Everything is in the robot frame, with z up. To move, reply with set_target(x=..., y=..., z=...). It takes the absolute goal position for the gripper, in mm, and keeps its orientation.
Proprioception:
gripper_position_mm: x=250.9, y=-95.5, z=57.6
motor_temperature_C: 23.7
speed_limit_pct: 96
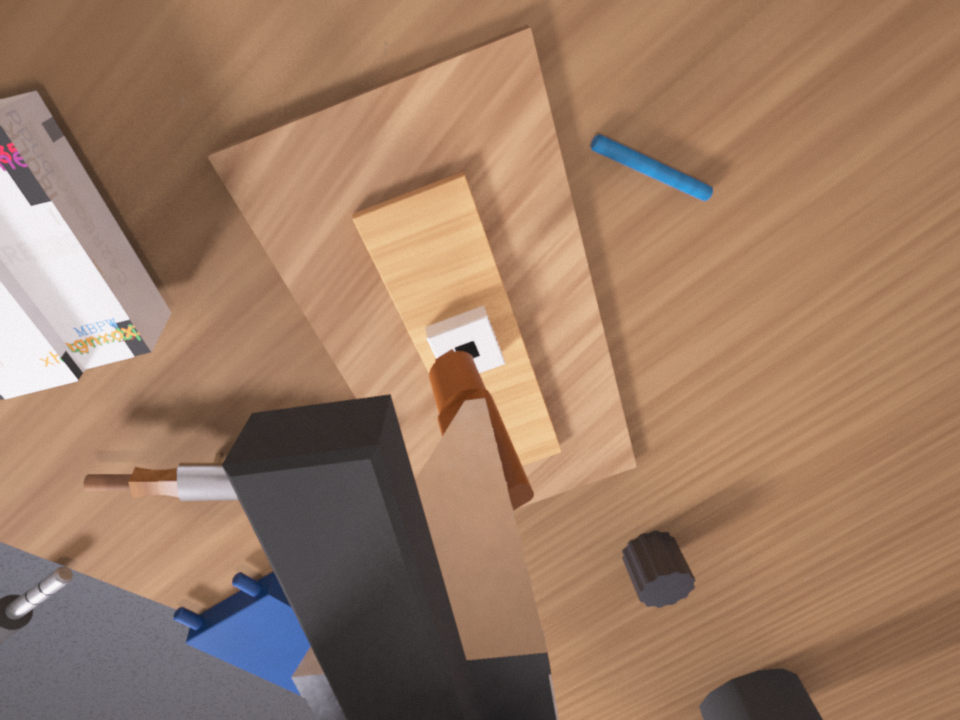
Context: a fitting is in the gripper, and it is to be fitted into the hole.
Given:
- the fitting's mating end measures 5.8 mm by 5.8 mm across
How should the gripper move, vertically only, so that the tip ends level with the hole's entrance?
set_target(x=250.9, y=-95.5, z=48.7)
